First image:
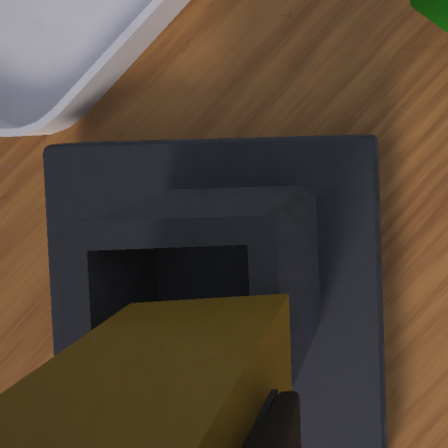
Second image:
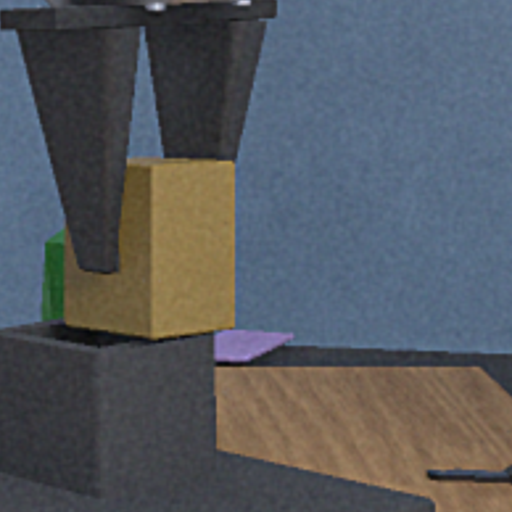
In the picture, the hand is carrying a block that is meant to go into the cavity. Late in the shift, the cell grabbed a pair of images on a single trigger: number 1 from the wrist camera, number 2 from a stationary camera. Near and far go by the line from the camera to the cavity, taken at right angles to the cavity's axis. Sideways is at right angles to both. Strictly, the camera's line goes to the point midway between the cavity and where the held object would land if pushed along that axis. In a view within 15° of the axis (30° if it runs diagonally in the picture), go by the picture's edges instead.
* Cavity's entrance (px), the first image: (171, 324)
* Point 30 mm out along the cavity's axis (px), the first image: (58, 424)
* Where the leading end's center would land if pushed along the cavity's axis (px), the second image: (149, 332)
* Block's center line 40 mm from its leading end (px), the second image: (148, 187)
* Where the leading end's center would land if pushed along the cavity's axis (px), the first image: (217, 368)

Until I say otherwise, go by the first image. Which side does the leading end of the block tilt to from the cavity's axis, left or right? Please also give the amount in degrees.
Left, 1°

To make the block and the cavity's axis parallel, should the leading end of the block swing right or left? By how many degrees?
Right, 1°
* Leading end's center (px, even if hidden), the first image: (214, 371)

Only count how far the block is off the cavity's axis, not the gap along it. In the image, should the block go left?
Yes

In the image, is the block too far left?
No
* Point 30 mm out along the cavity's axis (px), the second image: (96, 227)

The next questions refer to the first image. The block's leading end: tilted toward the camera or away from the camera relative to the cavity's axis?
Away

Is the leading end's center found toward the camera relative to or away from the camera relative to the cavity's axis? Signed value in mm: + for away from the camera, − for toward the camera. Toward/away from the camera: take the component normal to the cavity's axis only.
+0.7
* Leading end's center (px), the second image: (149, 328)
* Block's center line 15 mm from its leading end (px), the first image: (181, 419)
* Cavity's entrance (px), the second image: (98, 331)
